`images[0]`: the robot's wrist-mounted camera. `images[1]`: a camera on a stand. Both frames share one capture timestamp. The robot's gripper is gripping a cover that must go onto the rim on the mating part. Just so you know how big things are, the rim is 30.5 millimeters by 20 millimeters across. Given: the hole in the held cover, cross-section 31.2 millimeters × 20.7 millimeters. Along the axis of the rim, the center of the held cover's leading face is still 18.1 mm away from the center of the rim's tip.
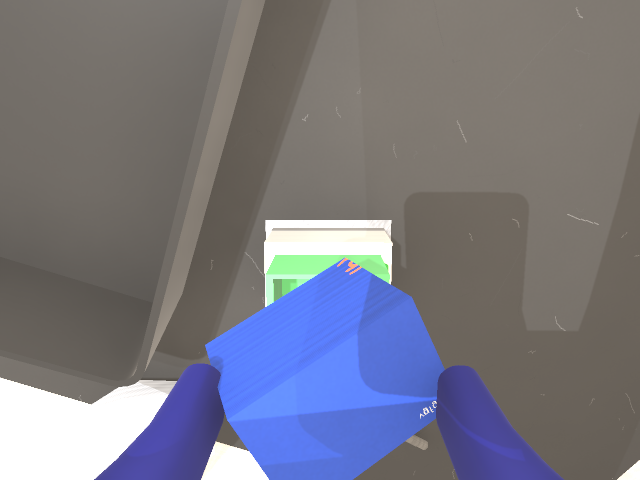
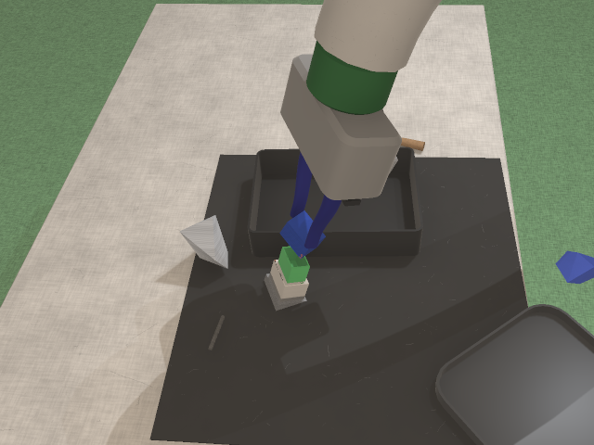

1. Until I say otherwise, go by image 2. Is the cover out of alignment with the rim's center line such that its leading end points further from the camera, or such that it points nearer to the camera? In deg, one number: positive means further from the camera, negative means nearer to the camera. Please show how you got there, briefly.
Leading end at (298,240)
20 mm back along its center line: (304,232)
If it were straight, that would be at (302,226)
The difference has a component of 4.3 px nearer to the camera
At about 0.68 px/mm, that's 4.3 / 0.68 = 6.3 mm
Its back end leans asin(6.3 / 20) = 18° that way, so its leading end points further from the camera
Answer: 18
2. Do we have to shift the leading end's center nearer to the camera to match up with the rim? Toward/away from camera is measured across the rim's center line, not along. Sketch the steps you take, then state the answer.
Image 2: leading end at (298,240), rim at (296,256)
Image 1: leading end at (301,342), rim at (327,313)
Let g be the gap along the axis, d the offset away from image 2's camera, and s the offset to the right in image 2
s ≈ -2.8 mm
In image 2 it looks 16.2 mm out along the axis: 0.72 g + 0.7 d = 16.2
In image 1 it looks -5.4 mm across the axis (right is positive): -0.86 d + 0.51 s = -5.4
Solving: g = 18.0 mm, d = 4.6 mm
Answer: yes
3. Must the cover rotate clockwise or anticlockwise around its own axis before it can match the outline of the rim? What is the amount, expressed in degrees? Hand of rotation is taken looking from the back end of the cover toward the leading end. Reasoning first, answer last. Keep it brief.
Across its leading end, its midline runs from (287,227) to (308,253)
Matched to the rim, that would run from (294,225) to (302,255)
So it's rolled about 27° anticlockwise
Answer: 27° clockwise
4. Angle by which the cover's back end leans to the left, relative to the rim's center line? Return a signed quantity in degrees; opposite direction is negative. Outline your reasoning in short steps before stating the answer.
Leading end at (298,240)
20 mm back along its center line: (304,232)
If it were straight, that would be at (302,226)
The difference has a component of 3.5 px to the right
At about 1.02 px/mm, that's 3.5 / 1.02 = 3.4 mm
Its back end leans asin(3.4 / 20) = 10° that way, so its leading end points to the left
Answer: -10
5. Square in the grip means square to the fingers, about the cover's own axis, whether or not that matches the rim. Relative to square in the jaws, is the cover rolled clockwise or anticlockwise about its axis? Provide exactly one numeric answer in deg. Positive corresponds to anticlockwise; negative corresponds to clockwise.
27
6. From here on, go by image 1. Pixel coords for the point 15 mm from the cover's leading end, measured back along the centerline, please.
(326,374)
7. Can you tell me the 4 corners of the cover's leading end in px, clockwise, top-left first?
(204,344), (344,257), (386,340), (259,425)
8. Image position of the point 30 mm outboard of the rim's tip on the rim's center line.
(326,367)
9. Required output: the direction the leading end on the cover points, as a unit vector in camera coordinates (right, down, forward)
[-0.34, -0.21, 0.92]
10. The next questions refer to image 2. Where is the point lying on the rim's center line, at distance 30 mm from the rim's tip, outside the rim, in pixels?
(302,235)
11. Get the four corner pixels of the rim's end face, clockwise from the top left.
(282,246), (300,245), (310,266), (291,268)
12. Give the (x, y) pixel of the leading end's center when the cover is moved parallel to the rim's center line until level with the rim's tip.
(294,252)
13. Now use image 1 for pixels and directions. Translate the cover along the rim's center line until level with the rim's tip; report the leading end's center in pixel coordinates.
(305,312)
